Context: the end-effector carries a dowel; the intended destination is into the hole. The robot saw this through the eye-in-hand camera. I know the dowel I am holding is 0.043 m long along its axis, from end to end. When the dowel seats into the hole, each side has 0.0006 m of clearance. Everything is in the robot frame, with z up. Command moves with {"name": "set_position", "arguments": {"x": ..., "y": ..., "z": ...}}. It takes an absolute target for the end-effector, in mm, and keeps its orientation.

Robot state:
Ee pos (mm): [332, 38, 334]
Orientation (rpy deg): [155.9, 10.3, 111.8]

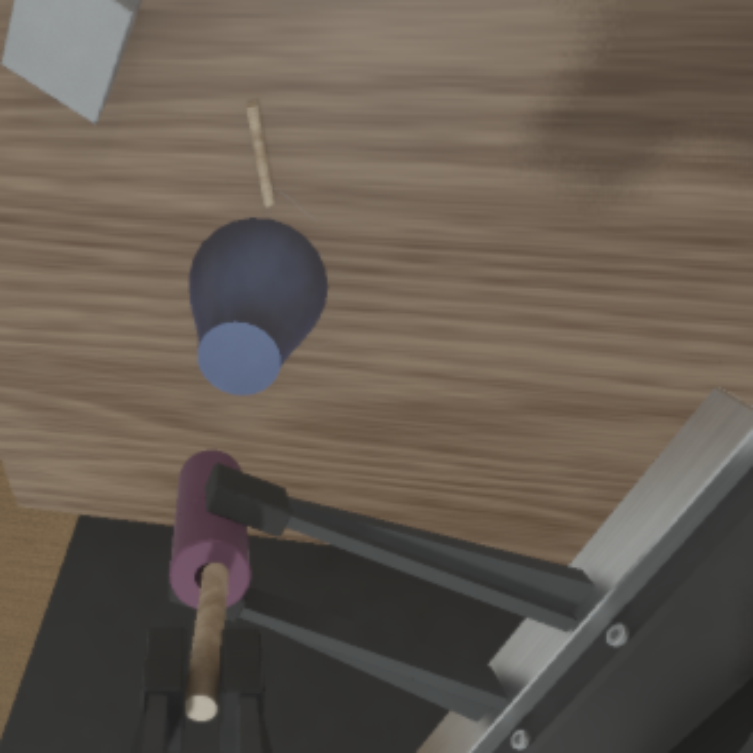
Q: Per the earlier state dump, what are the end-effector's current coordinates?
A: [332, 38, 334]
